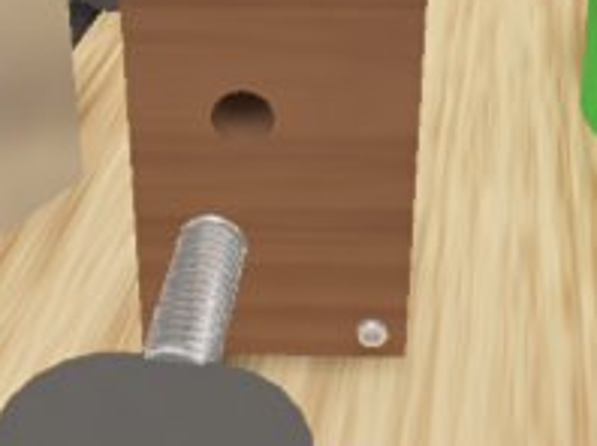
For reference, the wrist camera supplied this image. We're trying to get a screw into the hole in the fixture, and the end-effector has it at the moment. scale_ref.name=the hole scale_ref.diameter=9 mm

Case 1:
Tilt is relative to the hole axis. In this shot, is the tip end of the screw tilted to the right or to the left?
It's tilted to the right.
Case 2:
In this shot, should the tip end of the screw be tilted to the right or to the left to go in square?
It should be tilted to the left.
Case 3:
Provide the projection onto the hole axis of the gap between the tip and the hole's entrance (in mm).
30.1
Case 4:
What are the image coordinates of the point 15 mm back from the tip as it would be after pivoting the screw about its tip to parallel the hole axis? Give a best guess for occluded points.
[203, 341]
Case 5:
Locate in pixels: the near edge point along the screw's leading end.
[215, 215]
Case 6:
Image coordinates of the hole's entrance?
[242, 117]
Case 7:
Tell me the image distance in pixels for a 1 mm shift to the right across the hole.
7.1
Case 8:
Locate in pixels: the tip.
[213, 241]
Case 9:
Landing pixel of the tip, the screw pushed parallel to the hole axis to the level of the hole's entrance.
[228, 95]
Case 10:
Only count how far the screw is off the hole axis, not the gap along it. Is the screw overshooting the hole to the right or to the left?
left
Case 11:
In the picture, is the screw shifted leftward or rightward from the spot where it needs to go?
It's shifted leftward.
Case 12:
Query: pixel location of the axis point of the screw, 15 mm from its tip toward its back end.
[185, 339]
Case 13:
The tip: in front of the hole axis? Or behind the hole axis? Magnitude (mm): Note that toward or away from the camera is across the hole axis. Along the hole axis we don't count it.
3.6 mm in front
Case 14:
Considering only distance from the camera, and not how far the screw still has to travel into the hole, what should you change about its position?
Move it farther from the camera
